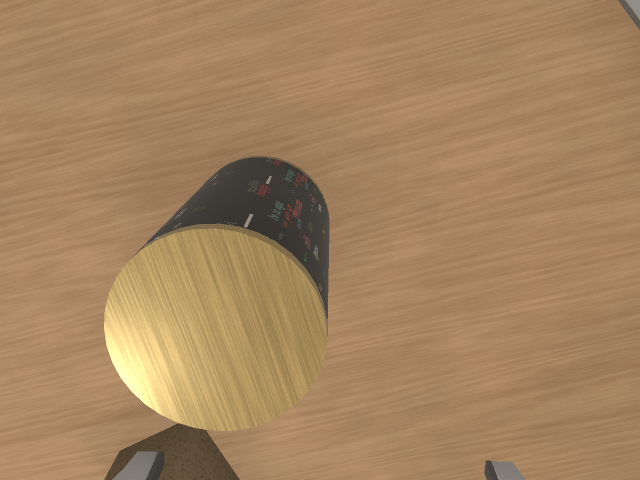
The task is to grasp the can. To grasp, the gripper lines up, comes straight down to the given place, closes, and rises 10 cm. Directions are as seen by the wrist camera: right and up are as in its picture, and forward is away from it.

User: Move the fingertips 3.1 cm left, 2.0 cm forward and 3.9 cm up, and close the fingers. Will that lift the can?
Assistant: Yes

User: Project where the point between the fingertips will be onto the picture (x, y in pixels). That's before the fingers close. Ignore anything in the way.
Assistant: (225, 315)

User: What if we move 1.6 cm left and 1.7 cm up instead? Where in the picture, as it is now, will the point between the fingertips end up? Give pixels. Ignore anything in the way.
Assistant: (266, 403)

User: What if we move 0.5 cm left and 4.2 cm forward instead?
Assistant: (309, 417)

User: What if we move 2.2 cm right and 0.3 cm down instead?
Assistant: (400, 472)
